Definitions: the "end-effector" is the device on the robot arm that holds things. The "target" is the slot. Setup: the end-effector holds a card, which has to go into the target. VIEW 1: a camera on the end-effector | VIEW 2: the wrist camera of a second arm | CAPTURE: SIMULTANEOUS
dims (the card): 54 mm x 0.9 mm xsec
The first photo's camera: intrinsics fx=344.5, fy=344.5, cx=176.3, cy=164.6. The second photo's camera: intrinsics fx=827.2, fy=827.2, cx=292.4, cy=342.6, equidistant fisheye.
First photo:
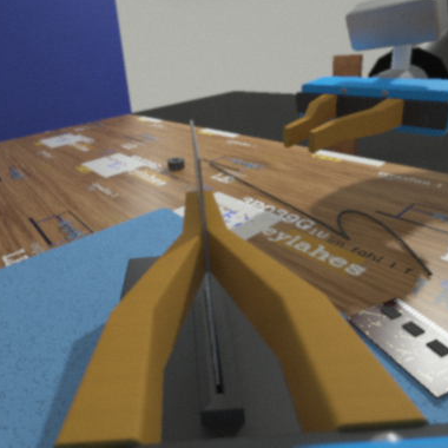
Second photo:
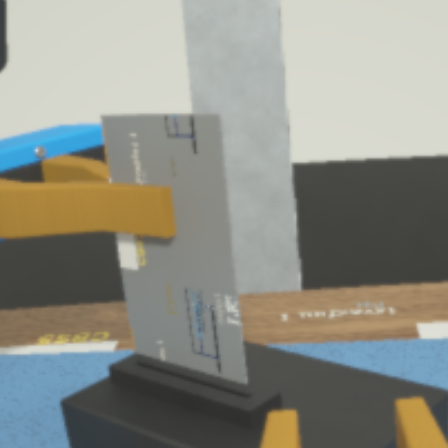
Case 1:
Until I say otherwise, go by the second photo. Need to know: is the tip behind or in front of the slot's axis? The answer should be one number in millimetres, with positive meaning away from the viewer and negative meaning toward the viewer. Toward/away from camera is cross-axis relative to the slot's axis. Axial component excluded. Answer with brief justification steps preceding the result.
The second photo: tip at (187, 367), slot at (188, 377)
The first photo: tip at (210, 327), slot at (212, 332)
Let g be the gap along the axis, d the offset away from the second photo's camera, and s the offset to the right in the second photo
s ≈ 0.0 mm
In the second photo it looks 3.5 mm out along the axis: 0.91 g + 0.41 d = 3.5
In the first photo it looks 2.1 mm out along the axis: 0.71 g - 0.54 d + 0.46 s = 2.1
Solving: g = 3.5 mm, d = 0.7 mm
Final answer: 0.7

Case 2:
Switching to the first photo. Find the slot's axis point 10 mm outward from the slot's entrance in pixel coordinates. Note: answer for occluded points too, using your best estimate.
(210, 314)

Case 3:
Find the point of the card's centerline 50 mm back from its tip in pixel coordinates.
(202, 225)

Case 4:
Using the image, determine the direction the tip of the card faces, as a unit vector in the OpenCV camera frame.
[0.10, 0.94, 0.32]

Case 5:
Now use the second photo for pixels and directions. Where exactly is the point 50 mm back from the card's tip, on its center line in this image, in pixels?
(168, 225)

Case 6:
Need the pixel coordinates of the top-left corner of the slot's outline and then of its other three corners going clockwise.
(132, 362), (137, 360), (252, 394), (247, 397)

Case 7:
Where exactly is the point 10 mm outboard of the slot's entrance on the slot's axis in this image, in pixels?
(184, 350)

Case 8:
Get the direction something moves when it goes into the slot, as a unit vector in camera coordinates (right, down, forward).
[0.07, 0.92, 0.38]

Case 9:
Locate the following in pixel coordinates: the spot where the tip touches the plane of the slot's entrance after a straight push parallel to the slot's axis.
(188, 376)

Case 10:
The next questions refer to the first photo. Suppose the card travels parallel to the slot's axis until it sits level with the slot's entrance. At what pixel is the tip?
(211, 333)
